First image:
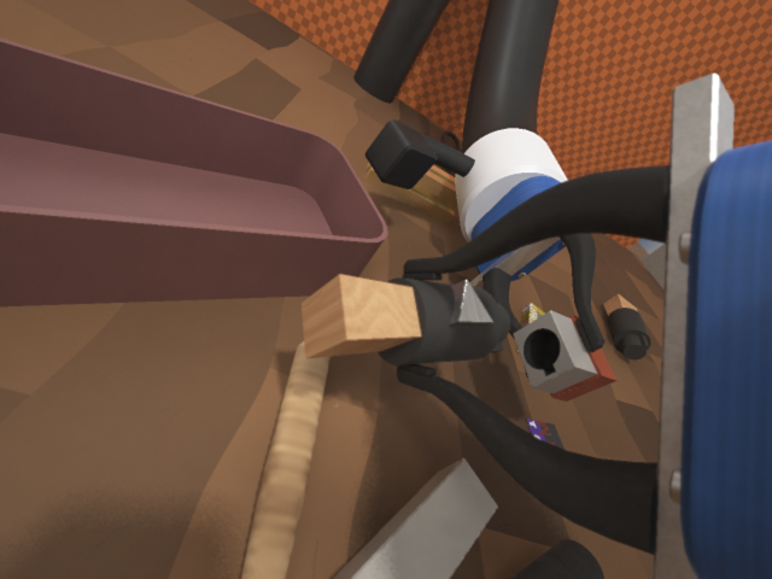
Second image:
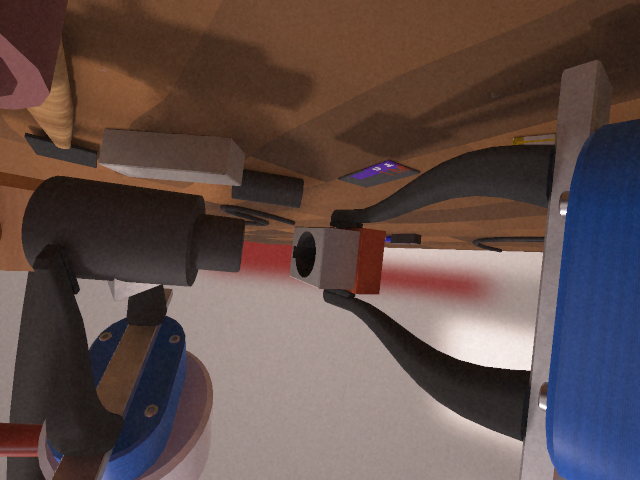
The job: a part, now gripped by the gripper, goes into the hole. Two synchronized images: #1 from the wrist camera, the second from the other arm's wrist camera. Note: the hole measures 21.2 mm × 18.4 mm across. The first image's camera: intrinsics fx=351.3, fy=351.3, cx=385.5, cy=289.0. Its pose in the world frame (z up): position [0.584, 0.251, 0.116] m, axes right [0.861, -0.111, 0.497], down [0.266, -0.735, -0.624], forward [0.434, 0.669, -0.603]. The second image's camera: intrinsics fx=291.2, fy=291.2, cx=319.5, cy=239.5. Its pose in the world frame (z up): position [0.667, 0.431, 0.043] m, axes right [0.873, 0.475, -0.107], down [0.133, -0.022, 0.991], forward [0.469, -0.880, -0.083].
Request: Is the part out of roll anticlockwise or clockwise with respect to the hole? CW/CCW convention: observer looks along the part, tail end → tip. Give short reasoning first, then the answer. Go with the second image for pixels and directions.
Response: Across its tip, its midline runs from (239, 269) to (245, 221)
Matched to the hole, that would run from (239, 271) to (245, 220)
So it's rolled about 14° clockwise
Answer: clockwise
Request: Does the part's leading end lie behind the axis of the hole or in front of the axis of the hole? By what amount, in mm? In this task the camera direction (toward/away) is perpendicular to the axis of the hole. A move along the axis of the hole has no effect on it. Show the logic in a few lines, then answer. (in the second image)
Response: The second image: tip at (242, 245), hole at (305, 254)
The first image: tip at (492, 323), hole at (540, 348)
Let g be the gap along the axis, d the offset away from the second image's camera, and s the offset downward in the second image
s ≈ -1.2 mm
In the second image it looks 21.0 mm out along the axis: 0.9 g + 0.43 d = 21.0
In the first image it looks 20.4 mm out along the axis: 0.61 g - 0.58 d - 0.55 s = 20.4
Solving: g = 26.4 mm, d = -6.3 mm
Answer: 6.3 mm in front
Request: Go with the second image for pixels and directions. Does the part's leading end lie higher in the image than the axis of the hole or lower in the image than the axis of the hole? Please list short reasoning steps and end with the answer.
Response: Tip at (242, 245), hole at (305, 254)
Gap along the axis ≈ 26.3 mm
Pushed straight in, it lands at (312, 251)
Its miss has a component of 3.2 px toward the top of the picture
Scale that way ≈ 2.6 px/mm
Offset = 3.2 / 2.6 = 1.2 mm
Answer: higher
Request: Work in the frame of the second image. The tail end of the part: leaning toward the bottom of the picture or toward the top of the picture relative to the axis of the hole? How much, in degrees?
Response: 2 degrees up
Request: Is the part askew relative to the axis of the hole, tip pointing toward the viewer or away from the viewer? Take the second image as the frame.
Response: toward
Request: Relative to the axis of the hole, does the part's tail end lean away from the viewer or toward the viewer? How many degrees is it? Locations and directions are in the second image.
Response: 15 degrees away
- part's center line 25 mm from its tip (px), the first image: (451, 322)
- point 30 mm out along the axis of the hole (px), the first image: (493, 332)
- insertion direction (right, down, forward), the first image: [0.84, 0.29, 0.46]
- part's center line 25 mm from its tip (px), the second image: (160, 237)
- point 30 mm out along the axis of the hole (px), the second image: (227, 248)
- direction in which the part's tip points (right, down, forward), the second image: [0.97, 0.12, 0.23]
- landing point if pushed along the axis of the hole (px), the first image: (533, 337)
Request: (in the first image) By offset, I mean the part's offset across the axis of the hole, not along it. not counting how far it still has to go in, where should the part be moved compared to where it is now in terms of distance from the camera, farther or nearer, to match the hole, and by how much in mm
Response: nearer, 5.6 mm
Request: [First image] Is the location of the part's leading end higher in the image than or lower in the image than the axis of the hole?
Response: higher
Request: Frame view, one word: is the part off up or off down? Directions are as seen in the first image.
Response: up
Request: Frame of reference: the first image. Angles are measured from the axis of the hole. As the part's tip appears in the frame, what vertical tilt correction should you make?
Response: Tip tilted down
